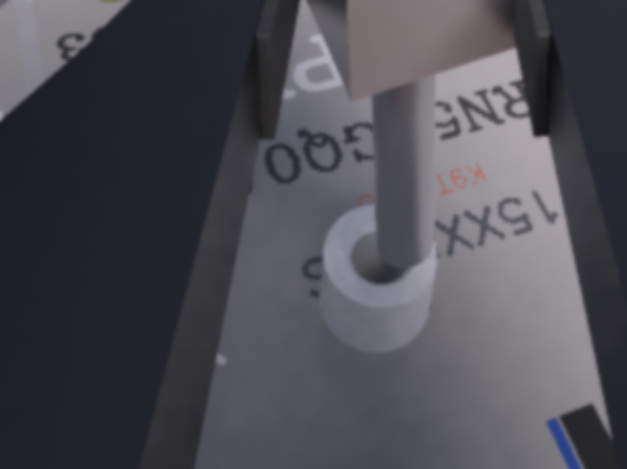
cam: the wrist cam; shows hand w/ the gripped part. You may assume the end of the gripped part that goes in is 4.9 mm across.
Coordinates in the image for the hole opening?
(380, 253)
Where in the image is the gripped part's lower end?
(404, 244)
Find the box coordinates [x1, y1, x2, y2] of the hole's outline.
[351, 227, 409, 280]
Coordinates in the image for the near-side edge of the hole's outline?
(376, 280)
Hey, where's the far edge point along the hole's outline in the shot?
(383, 227)
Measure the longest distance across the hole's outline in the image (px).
58 px
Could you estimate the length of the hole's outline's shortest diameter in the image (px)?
53 px
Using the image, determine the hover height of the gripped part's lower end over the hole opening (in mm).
11.1 mm
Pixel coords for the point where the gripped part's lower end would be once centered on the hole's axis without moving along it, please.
(389, 175)
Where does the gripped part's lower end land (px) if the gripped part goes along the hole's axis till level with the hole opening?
(394, 323)
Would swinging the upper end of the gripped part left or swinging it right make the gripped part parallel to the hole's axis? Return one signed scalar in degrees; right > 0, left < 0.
5
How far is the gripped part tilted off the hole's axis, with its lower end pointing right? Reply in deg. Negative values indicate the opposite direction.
5
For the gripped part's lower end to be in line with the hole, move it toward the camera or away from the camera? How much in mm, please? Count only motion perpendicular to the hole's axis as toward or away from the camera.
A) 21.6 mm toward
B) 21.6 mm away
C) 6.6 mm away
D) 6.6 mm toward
C
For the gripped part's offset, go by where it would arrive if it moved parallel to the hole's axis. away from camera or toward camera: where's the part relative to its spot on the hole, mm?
toward camera, 6.6 mm
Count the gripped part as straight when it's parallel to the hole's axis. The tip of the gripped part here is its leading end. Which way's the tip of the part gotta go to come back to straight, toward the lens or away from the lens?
Toward
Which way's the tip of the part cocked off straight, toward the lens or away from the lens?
Away
